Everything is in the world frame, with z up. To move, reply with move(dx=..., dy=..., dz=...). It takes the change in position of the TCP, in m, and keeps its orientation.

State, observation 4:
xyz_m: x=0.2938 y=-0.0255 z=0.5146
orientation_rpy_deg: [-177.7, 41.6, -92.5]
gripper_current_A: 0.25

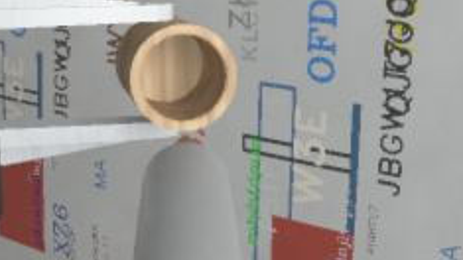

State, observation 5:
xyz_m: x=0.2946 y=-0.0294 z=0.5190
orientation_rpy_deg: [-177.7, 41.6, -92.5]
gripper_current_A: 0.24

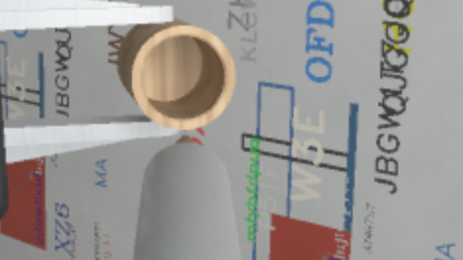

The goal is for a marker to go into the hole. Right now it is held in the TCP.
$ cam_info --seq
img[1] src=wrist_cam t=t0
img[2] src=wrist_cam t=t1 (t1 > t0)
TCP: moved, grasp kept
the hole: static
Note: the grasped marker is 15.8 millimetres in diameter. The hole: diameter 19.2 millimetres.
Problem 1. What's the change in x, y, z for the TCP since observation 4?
x=0.0008 y=-0.0039 z=0.0044
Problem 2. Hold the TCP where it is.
move(dx=0.0000, dy=0.0000, dz=0.0000)
